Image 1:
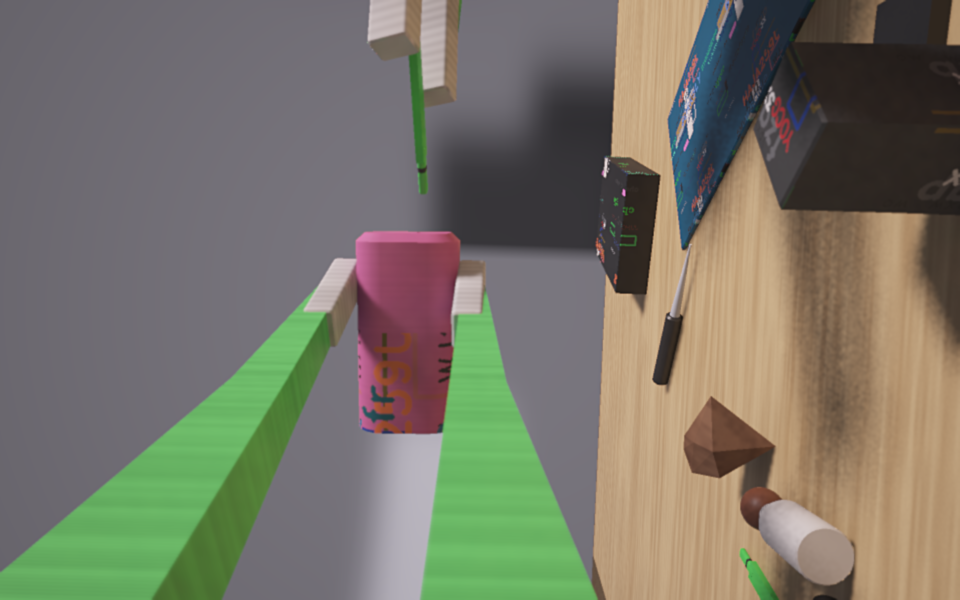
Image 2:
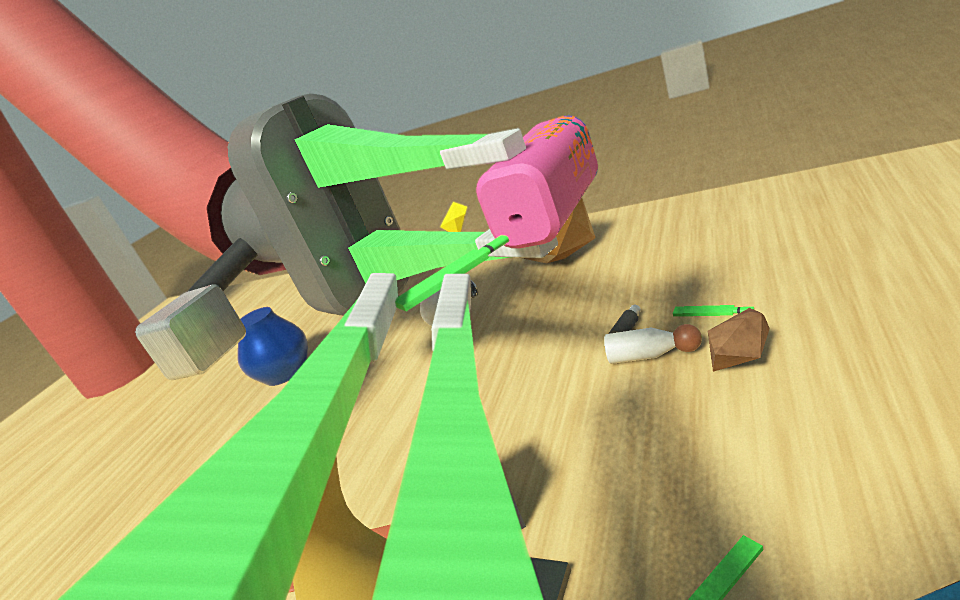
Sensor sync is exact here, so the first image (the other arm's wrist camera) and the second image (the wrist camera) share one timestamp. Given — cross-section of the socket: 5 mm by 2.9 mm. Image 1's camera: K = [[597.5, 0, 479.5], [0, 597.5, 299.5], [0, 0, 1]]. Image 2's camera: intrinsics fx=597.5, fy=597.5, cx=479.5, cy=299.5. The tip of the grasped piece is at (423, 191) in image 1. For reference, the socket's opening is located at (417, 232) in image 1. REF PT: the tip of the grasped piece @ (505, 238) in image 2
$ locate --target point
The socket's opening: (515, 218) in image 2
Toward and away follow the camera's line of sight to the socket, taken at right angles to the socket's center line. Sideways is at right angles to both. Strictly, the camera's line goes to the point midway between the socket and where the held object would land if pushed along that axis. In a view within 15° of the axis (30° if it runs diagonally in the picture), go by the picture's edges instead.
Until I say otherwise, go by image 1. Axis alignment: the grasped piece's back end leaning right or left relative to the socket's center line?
Left

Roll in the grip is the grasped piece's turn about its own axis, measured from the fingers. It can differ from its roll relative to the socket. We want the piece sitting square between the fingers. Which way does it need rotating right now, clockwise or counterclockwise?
It needs rotating clockwise, by 28°.

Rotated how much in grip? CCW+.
+28°

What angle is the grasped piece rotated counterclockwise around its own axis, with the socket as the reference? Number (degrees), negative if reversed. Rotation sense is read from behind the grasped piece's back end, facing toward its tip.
-2

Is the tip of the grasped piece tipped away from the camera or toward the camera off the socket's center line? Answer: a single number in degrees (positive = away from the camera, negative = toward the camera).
+29
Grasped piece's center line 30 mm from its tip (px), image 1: (417, 85)
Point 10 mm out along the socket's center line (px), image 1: (417, 197)
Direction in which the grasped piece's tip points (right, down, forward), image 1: [0.00, 0.80, 0.60]
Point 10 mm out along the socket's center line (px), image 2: (504, 231)
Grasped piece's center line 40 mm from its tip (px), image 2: (404, 302)
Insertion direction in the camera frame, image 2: [0.39, -0.52, 0.76]
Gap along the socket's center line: 12 mm
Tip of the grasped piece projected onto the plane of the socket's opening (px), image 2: (517, 223)
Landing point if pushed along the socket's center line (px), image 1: (423, 232)
